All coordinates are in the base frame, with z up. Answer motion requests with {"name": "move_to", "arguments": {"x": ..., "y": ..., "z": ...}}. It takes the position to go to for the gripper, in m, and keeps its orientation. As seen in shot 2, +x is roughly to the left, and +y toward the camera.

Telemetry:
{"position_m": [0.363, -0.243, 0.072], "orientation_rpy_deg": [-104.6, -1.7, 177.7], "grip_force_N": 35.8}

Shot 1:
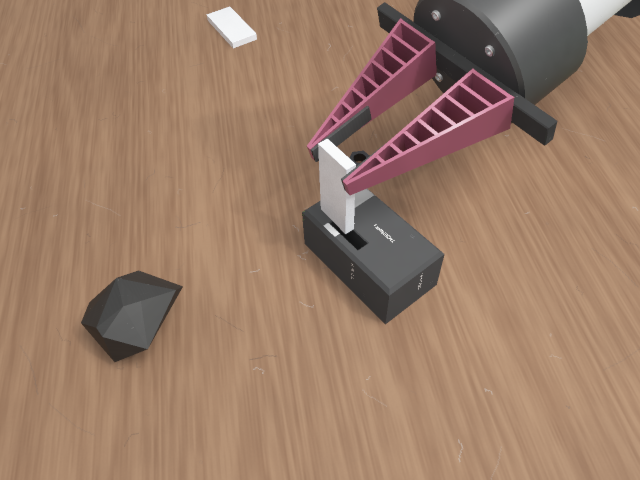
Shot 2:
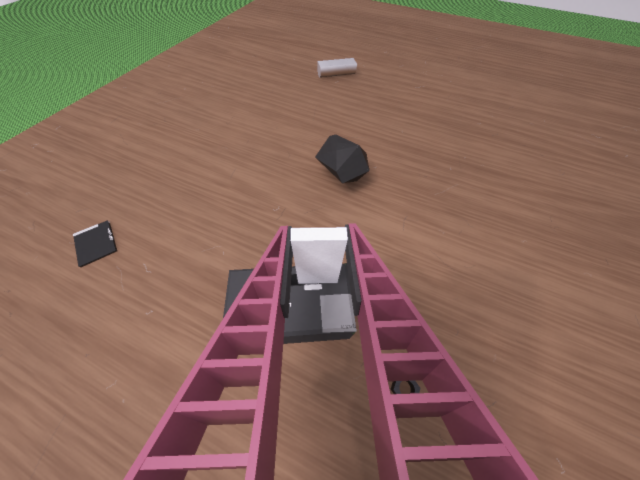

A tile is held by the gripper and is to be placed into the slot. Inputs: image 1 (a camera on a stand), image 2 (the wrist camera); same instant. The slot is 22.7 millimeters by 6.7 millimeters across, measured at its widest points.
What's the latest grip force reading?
35.8 N
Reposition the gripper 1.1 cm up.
{"name": "move_to", "arguments": {"x": 0.363, "y": -0.243, "z": 0.083}}
